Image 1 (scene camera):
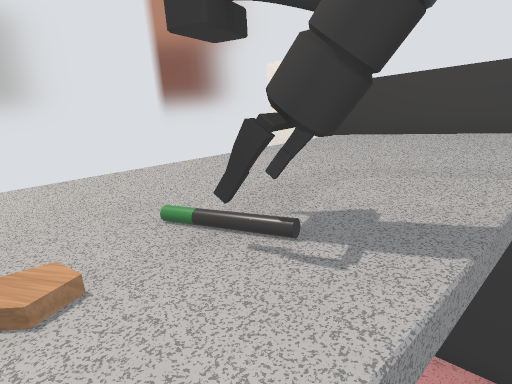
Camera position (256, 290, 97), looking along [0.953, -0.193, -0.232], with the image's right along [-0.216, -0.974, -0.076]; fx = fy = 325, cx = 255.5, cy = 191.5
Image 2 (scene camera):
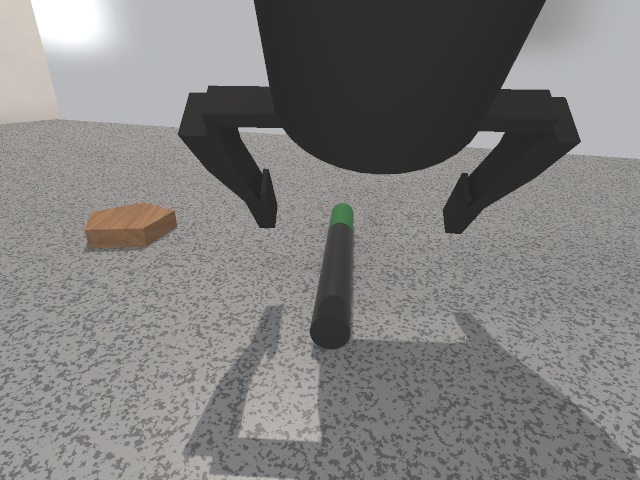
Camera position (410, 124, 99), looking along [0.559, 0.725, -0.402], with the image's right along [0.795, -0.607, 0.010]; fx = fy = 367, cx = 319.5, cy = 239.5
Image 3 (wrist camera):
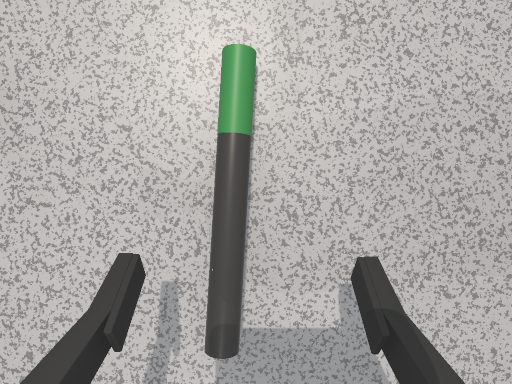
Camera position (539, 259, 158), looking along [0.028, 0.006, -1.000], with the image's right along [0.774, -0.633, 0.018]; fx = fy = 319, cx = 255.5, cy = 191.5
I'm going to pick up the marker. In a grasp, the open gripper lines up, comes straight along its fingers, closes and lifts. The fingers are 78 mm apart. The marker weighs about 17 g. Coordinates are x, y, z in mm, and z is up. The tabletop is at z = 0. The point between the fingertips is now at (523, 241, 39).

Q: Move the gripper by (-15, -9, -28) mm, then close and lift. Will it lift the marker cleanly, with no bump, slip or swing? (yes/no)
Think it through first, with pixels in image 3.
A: Open fingertips: (150, 288) and (320, 290)
Their height above the table: 11 mm
Way in: clear.
The fingers overlap it by 12 mm from their tips.
Width at the pads: 15 mm
Once gripped, the pads press on it head-on.
Weight: about 17 g
Center of mass: (230, 198)
The pads can hold that.
Answer: yes
